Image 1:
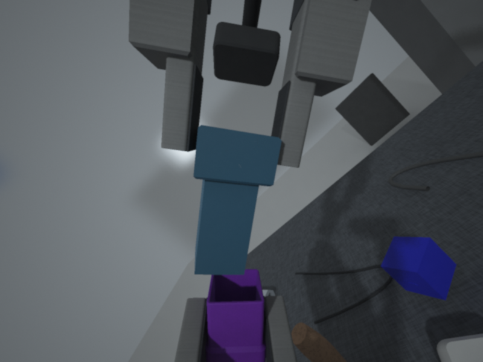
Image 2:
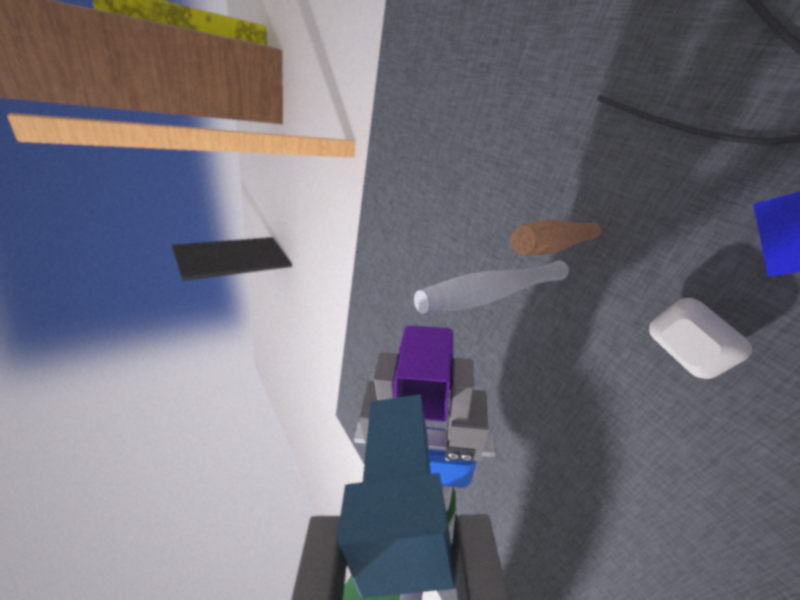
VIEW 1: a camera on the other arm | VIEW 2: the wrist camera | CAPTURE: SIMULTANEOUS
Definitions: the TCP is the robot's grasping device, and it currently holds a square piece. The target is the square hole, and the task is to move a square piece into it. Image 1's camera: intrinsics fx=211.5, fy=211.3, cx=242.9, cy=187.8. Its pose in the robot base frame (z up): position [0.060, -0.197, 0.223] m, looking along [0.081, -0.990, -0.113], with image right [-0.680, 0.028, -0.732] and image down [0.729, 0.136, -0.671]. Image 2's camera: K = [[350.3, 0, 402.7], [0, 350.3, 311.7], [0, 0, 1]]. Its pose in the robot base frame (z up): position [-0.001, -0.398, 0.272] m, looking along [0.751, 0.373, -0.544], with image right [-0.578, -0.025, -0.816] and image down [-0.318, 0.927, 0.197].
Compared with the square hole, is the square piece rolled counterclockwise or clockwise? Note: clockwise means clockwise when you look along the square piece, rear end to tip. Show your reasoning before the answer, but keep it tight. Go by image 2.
Across its tip, its midline runs from (375, 419) to (423, 413)
Matched to the square hole, that would run from (375, 416) to (424, 416)
So it's rolled about 9° counterclockwise
Answer: Counterclockwise
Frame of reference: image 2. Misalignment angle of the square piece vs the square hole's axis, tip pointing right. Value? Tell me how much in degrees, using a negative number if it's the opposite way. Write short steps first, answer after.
Tip at (399, 416)
50 mm back along its center line: (399, 527)
If it were straight, that would be at (377, 525)
The difference has a component of 22.3 px right
At about 3.09 px/mm, that's 22.3 / 3.09 = 7.2 mm
Its rear end leans asin(7.2 / 50) = 8° that way, so its tip points left
Answer: -8
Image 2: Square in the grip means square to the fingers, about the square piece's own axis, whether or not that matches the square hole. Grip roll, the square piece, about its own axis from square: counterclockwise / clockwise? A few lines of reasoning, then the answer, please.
Across its tip, its midline runs from (375, 419) to (423, 413)
Square in the fingers, that would run from (375, 416) to (424, 416)
So it's rolled about 9° counterclockwise
Answer: Counterclockwise
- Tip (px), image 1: (217, 260)
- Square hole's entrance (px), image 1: (235, 284)
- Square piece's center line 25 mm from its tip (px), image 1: (224, 212)
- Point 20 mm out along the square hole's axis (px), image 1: (235, 247)
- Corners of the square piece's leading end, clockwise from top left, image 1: (195, 248), (236, 249), (244, 274), (194, 274)
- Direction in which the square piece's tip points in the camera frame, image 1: [-0.15, 0.96, 0.22]
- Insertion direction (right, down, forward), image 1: [0.00, 0.98, 0.21]
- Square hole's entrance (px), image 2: (421, 399)
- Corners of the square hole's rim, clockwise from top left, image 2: (396, 377), (447, 382), (444, 420), (397, 416)
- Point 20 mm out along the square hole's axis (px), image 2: (417, 430)
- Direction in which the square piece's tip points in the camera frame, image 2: [-0.01, -0.45, 0.89]
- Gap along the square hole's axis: 13.1 mm
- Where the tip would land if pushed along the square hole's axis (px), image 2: (403, 397)
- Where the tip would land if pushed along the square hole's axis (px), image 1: (218, 283)
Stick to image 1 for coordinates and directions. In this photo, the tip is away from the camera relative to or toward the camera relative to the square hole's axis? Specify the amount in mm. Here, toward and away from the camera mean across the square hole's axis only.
Away, 0.9 mm
